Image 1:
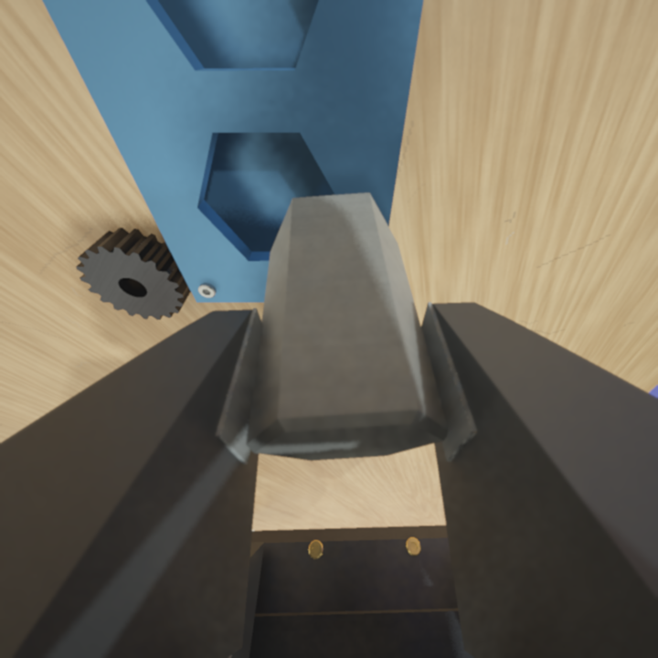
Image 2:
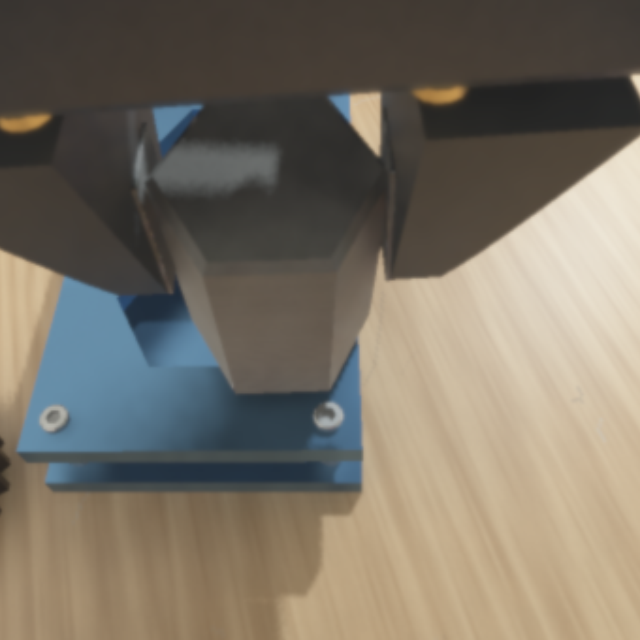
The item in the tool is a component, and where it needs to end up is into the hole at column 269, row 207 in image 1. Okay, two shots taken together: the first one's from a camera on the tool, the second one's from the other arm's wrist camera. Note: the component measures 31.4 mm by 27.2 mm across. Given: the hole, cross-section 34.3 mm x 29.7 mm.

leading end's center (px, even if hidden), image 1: x=333, y=244
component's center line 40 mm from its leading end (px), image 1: x=345, y=407
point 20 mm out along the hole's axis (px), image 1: x=251, y=255
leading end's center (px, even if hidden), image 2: x=281, y=320
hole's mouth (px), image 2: x=205, y=296
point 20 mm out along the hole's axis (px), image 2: x=185, y=230
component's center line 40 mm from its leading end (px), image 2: x=270, y=198
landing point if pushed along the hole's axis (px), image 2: x=282, y=330
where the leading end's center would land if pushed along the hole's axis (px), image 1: x=333, y=237
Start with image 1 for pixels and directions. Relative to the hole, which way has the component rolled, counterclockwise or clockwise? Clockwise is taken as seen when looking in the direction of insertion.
counterclockwise
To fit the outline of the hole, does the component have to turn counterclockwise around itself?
no
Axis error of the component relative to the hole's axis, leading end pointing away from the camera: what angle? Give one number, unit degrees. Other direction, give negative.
-8
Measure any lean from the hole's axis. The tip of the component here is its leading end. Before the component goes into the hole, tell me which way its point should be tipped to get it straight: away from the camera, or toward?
Away
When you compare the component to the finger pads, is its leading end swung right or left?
left
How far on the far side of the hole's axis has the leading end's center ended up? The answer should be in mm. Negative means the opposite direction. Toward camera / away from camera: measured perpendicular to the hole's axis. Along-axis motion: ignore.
3.8
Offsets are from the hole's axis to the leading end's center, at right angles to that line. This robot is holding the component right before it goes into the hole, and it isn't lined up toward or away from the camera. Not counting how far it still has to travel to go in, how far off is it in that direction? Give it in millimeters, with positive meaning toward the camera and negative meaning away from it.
-3.8 mm
